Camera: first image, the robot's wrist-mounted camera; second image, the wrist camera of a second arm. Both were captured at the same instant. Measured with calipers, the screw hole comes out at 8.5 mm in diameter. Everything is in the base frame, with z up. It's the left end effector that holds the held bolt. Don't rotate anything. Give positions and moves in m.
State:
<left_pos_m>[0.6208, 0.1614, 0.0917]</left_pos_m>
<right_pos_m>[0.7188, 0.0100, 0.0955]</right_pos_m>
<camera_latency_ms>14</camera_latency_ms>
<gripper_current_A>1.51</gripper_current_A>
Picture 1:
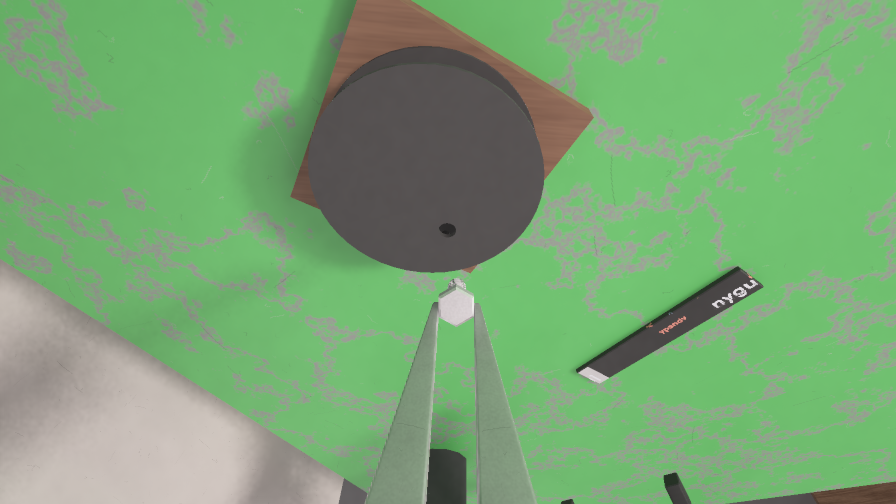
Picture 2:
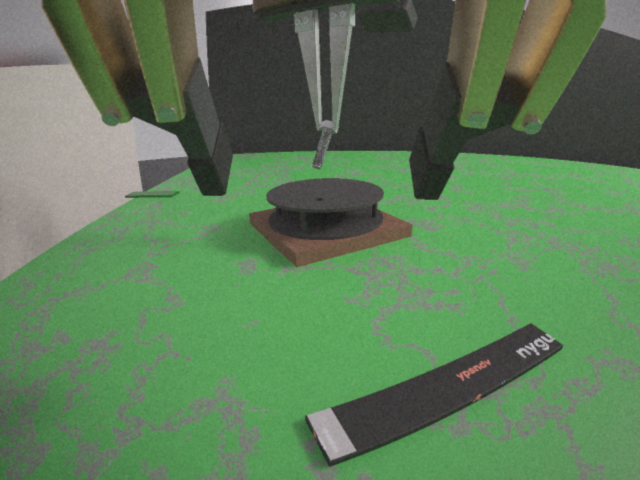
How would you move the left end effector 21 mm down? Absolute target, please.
[0.6208, 0.1614, 0.0707]
